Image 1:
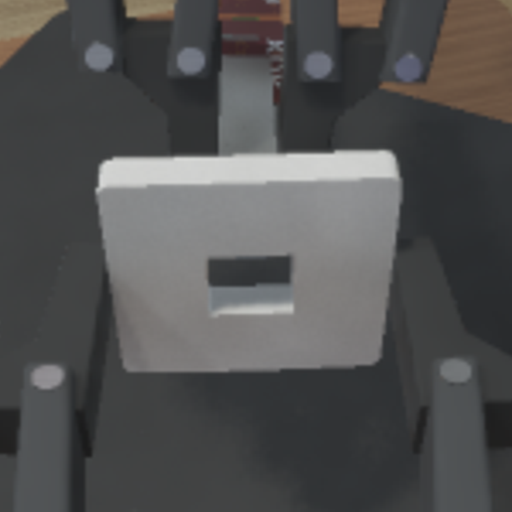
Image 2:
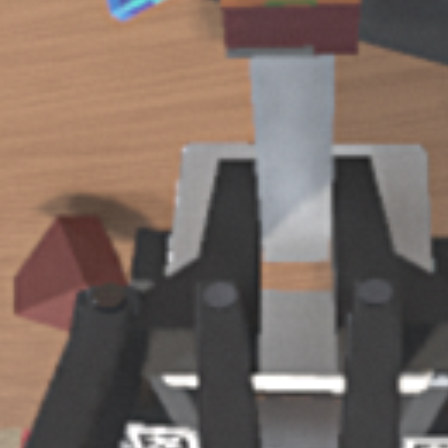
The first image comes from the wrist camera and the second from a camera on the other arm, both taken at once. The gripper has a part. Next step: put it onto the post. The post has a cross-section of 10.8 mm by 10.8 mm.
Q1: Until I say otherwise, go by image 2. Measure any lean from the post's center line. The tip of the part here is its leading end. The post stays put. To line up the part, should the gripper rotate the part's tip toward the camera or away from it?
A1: Rotate the tip 5° away from the camera.
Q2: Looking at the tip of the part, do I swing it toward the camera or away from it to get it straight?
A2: Away
